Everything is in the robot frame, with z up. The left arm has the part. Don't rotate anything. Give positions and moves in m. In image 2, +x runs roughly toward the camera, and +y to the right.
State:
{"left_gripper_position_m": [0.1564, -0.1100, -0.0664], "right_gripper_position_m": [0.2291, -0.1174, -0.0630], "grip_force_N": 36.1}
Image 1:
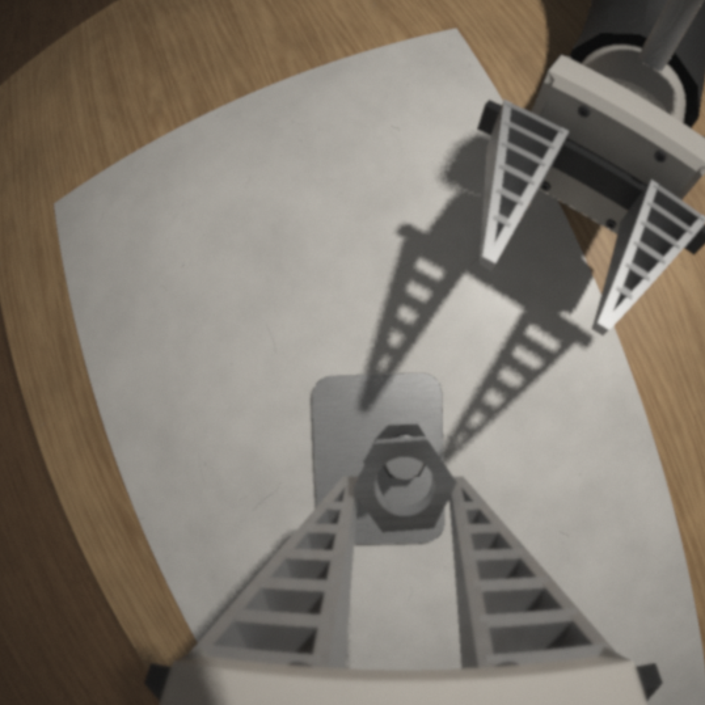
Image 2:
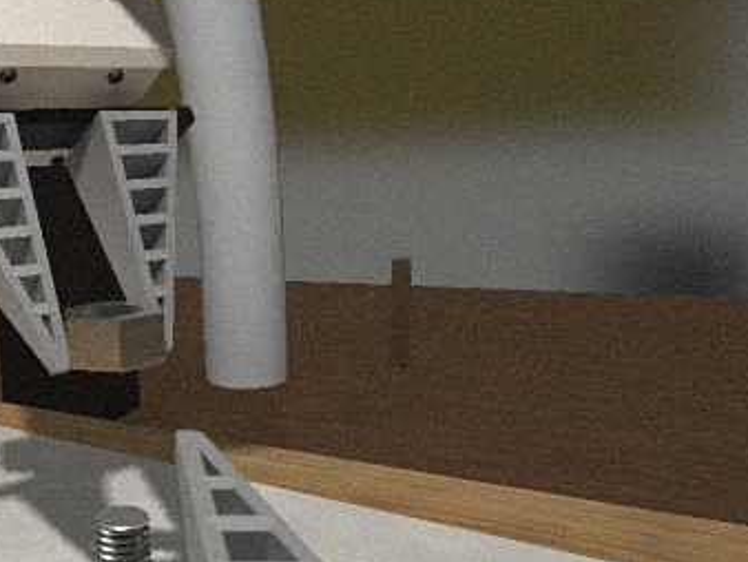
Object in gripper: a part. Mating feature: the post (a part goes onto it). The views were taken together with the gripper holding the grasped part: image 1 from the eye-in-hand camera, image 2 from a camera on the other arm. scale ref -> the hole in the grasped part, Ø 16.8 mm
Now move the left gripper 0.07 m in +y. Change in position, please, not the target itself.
[0.0000, 0.0700, 0.0000]
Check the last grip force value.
36.1 N
